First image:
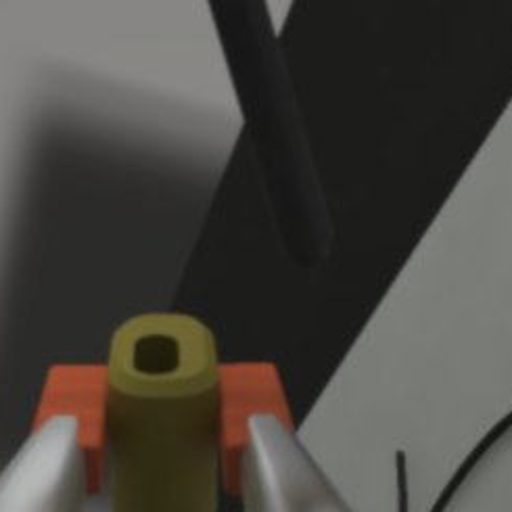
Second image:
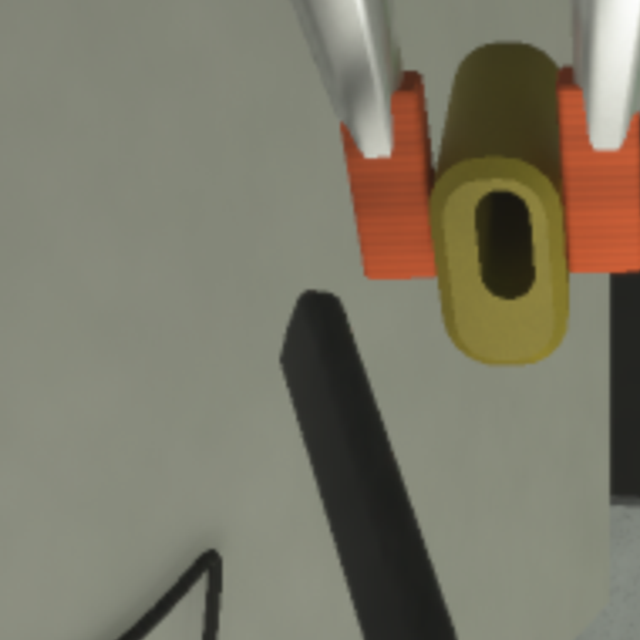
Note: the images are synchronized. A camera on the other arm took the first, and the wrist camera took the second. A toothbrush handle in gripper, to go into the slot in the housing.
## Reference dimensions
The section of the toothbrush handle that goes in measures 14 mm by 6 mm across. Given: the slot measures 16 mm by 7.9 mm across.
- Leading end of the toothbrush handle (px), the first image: (314, 261)
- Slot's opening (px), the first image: (156, 353)
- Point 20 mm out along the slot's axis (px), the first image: (155, 242)
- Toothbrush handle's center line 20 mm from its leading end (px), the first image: (280, 146)
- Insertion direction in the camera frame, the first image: [0.00, 0.94, 0.35]
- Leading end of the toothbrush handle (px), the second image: (305, 315)
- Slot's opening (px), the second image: (505, 246)
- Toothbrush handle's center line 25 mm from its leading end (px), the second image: (346, 443)
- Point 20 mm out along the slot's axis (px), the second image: (498, 313)
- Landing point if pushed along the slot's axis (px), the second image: (321, 262)
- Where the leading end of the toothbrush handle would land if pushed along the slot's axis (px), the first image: (308, 348)
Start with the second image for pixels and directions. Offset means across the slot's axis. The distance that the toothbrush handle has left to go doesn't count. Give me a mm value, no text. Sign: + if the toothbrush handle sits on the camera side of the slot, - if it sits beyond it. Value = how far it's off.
-10.0
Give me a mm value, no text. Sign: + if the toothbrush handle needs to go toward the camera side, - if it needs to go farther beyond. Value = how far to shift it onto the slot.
10.0
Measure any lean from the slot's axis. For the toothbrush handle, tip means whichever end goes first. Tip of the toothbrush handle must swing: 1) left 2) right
2
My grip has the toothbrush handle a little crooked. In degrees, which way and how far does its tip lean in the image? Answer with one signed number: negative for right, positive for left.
21°
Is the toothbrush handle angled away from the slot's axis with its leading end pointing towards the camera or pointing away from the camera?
Towards
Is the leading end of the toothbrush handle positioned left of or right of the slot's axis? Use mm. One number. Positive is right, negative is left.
-24.7
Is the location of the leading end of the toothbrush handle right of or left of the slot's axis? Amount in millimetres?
24.7 mm left
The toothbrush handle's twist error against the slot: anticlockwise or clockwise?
The twist error is clockwise.
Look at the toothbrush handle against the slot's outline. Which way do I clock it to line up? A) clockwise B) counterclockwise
B
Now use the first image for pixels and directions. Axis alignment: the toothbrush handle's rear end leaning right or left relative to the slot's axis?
Left
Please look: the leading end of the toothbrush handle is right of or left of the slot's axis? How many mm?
26.3 mm right
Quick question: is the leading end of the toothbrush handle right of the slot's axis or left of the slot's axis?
Right
